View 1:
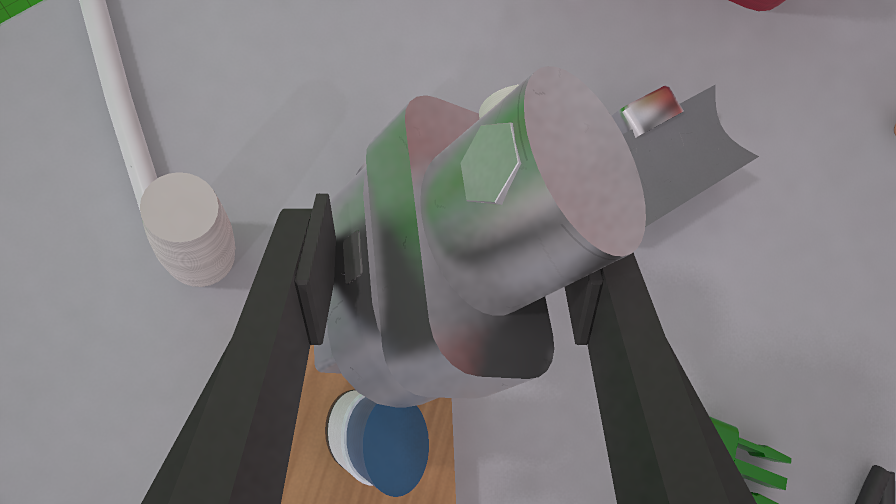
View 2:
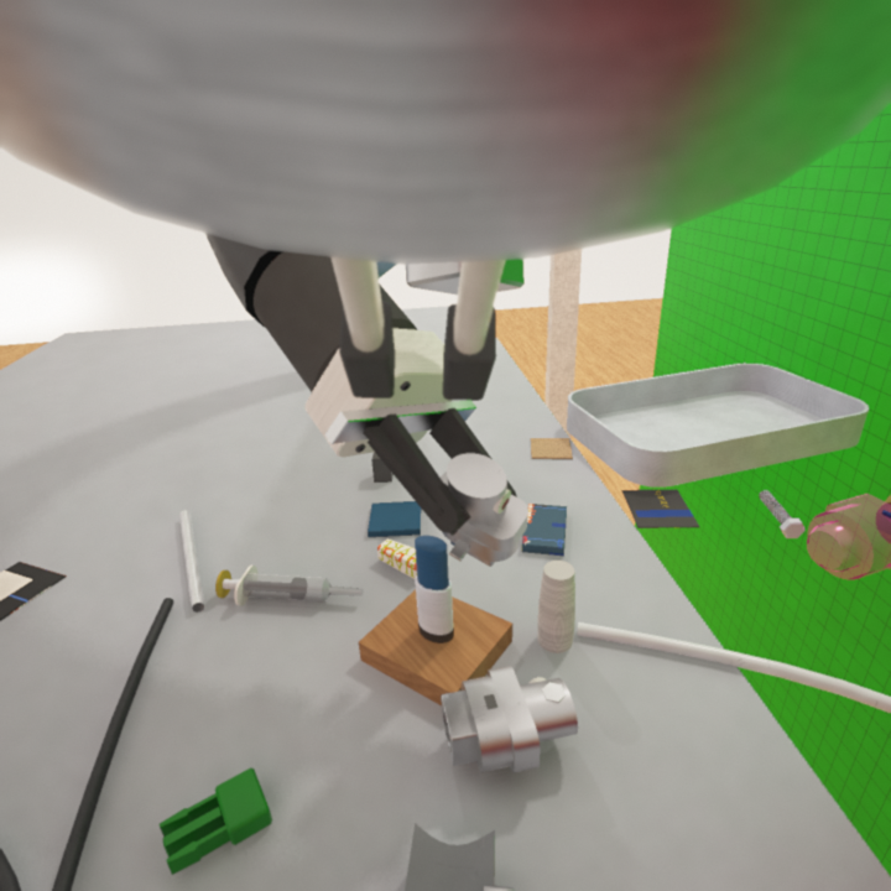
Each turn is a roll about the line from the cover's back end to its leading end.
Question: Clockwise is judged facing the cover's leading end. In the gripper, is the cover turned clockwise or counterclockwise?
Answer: clockwise
